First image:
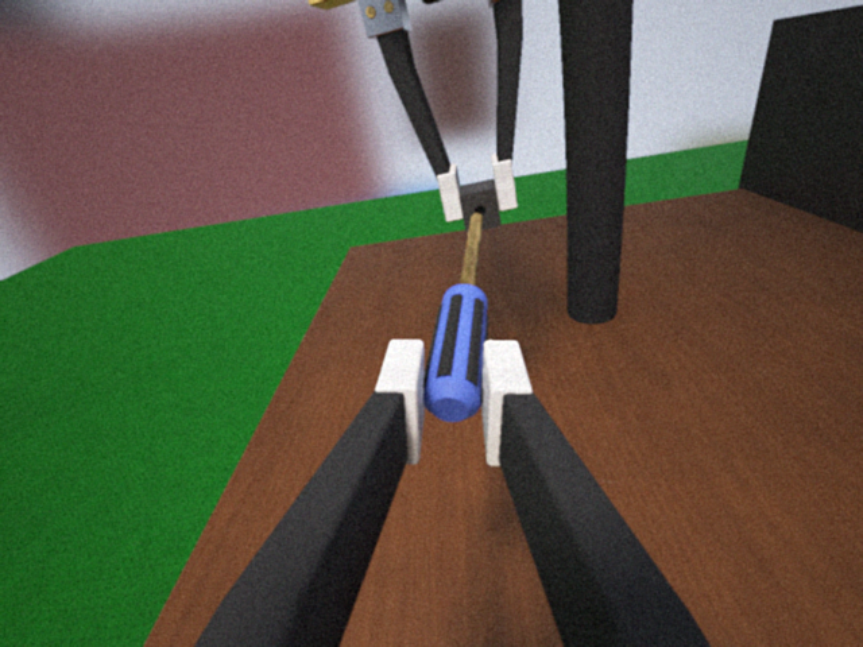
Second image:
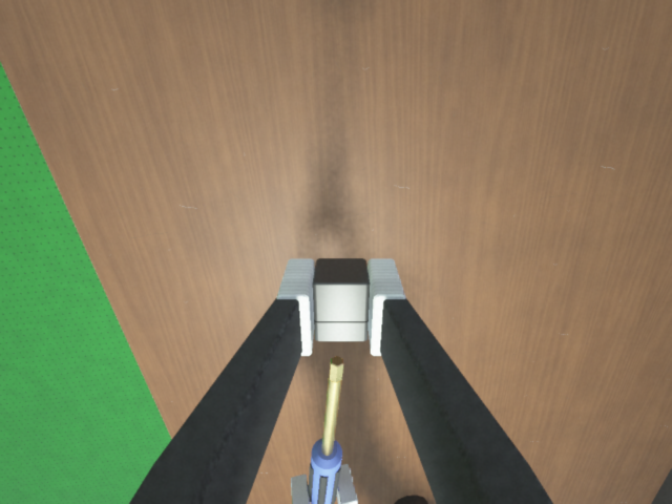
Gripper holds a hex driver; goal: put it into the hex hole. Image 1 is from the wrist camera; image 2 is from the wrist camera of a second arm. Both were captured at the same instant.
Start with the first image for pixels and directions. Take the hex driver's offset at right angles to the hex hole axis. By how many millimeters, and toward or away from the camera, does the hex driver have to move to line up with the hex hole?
1.6 mm away from the camera.

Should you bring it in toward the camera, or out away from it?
Out away from it

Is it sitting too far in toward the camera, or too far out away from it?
Too far in toward the camera

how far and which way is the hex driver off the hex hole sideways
1.9 mm left

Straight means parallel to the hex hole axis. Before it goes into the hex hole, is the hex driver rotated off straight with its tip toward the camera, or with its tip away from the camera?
It's rotated with its tip toward the camera.

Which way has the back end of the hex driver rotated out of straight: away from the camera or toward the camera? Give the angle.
Away from the camera, 8°

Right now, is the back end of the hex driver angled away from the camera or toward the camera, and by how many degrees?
Away from the camera, 8 degrees

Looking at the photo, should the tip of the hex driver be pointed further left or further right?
It should be pointed further left.

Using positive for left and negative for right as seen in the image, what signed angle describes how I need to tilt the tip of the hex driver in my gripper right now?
4°
